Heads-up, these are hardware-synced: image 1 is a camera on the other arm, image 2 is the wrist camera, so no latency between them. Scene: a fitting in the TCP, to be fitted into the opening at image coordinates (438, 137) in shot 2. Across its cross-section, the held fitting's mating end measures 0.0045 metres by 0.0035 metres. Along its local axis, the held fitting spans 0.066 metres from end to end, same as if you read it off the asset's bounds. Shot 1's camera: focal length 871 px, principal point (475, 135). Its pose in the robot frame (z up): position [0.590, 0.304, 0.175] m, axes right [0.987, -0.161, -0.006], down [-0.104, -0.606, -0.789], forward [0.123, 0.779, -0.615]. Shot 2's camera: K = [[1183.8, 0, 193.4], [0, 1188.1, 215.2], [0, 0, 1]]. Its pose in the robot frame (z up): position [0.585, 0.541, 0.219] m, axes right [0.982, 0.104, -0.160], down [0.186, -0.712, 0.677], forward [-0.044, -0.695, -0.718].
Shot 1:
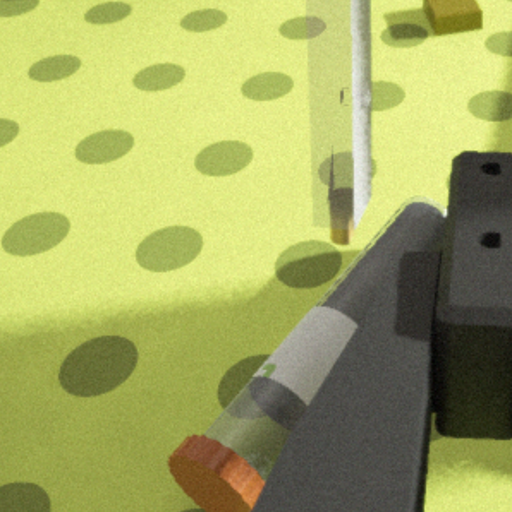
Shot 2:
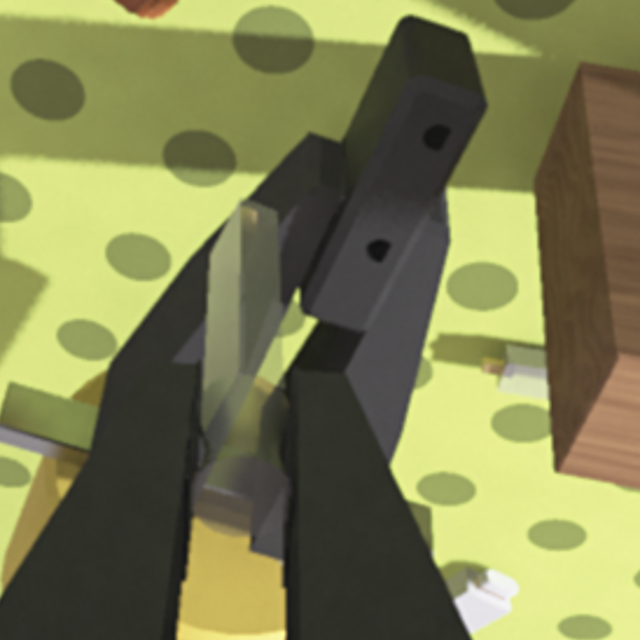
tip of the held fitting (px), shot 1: (344, 238)
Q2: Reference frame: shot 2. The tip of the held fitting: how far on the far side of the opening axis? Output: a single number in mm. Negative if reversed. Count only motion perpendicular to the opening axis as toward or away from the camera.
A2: +13.2
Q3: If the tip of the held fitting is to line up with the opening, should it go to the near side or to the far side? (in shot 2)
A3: near side
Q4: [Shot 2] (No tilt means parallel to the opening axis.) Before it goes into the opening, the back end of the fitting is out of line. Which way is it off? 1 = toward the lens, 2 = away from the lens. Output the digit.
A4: 1
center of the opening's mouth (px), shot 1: (493, 168)
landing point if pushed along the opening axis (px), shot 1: (344, 240)
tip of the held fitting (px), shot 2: (243, 218)
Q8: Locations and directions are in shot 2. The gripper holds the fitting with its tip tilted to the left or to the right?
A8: The tip is tilted to the left.
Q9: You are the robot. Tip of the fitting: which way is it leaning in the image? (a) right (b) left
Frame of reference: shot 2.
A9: b
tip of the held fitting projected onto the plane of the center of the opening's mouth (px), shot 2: (243, 216)
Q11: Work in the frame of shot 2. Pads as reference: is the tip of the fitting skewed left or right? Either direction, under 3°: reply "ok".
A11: ok
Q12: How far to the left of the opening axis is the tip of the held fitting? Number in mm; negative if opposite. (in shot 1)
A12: +25.4
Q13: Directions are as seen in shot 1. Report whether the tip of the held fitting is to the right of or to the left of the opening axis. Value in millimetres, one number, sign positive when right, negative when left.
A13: -25.4
